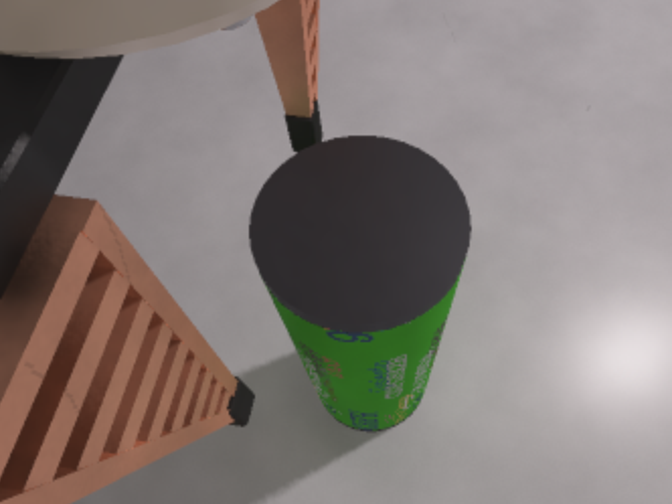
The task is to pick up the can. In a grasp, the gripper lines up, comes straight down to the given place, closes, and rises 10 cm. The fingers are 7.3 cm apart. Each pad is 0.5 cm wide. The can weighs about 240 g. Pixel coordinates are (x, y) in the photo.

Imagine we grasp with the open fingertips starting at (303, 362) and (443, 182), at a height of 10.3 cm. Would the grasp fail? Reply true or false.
false
